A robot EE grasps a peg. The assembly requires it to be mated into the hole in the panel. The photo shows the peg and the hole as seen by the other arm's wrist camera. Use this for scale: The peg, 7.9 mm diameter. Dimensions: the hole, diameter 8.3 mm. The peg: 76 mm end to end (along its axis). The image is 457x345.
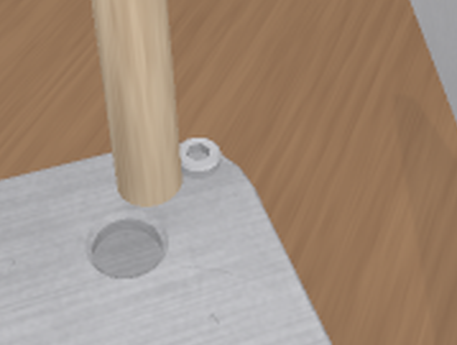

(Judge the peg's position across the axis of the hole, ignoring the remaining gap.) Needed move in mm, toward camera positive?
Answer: 5.5 mm
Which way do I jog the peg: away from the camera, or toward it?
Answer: toward
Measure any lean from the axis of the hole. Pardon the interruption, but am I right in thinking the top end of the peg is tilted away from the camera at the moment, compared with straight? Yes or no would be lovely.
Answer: Yes
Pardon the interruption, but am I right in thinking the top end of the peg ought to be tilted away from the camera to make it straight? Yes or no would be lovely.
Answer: No
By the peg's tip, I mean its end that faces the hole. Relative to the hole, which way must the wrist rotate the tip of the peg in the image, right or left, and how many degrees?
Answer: Left, 4 degrees
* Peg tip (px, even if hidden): x=150, y=186
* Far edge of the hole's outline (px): x=127, y=214
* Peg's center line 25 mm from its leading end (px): x=131, y=21
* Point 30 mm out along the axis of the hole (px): x=122, y=51
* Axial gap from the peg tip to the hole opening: 3.2 mm
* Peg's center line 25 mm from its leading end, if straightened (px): x=149, y=29
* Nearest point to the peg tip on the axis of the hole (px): x=126, y=225
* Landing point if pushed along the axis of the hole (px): x=150, y=204
